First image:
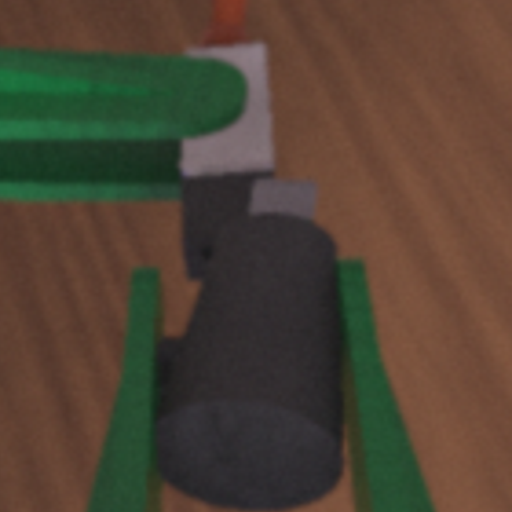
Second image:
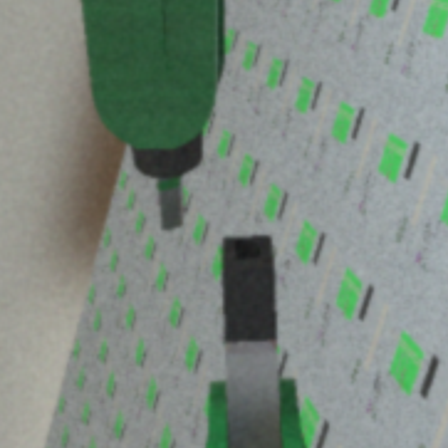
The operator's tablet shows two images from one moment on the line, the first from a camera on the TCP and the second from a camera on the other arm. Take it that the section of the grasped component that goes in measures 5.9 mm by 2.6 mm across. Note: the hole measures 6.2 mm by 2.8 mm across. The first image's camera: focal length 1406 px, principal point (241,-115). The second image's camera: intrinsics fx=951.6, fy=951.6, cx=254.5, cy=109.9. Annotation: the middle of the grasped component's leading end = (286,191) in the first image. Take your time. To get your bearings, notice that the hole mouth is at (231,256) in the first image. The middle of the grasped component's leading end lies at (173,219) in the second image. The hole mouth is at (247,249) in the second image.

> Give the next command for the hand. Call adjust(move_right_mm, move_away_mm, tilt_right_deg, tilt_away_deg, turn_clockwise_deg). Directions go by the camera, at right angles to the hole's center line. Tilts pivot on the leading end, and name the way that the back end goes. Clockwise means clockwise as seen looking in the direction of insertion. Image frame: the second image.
adjust(8.7, -6.2, 1, 9, -2)
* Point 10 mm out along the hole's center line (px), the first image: (233,329)
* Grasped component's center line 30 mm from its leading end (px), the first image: (247,439)
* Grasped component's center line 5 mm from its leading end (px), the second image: (170,183)
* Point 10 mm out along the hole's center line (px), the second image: (244,169)
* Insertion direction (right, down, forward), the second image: [0.03, 0.97, 0.25]
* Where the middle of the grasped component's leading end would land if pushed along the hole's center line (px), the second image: (174,234)
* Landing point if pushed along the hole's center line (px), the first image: (285,178)
